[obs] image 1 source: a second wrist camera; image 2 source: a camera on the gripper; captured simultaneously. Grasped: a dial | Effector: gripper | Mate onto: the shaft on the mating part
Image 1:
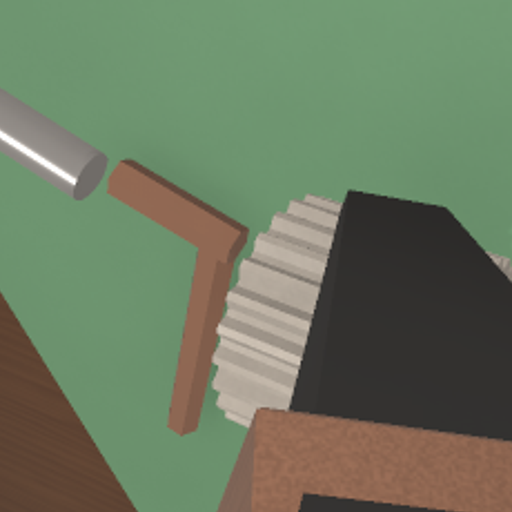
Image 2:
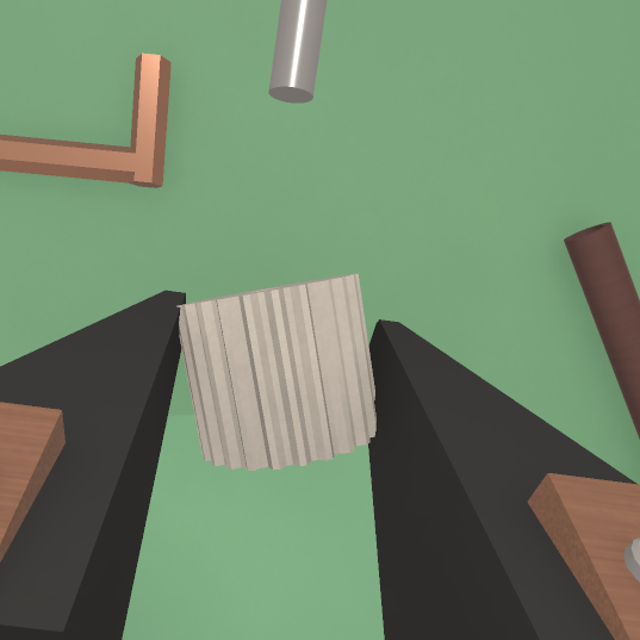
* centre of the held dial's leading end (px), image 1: (279, 309)
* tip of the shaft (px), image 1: (90, 177)
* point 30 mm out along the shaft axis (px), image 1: (306, 315)
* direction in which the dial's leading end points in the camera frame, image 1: [-0.86, -0.33, 0.38]
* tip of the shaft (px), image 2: (290, 95)
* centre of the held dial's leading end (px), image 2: (264, 289)
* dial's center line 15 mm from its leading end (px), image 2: (281, 390)
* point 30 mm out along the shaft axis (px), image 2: (260, 308)
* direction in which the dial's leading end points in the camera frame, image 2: [-0.17, -0.98, -0.13]
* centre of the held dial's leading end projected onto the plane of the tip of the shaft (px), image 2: (292, 91)
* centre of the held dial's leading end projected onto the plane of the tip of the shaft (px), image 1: (82, 183)

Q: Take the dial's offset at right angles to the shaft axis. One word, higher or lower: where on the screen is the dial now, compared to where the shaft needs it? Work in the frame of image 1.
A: lower

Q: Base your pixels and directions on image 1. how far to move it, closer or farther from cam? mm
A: farther, 1.0 mm

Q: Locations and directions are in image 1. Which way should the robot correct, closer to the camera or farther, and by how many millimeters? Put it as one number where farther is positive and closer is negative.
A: +1.0 mm

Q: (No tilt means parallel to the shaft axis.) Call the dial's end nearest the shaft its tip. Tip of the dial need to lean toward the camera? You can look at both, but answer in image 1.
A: Yes

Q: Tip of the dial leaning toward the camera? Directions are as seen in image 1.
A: No

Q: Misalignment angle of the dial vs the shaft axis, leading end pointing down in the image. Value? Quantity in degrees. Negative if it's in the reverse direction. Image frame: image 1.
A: 11

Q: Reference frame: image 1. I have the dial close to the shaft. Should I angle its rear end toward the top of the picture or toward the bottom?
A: Bottom
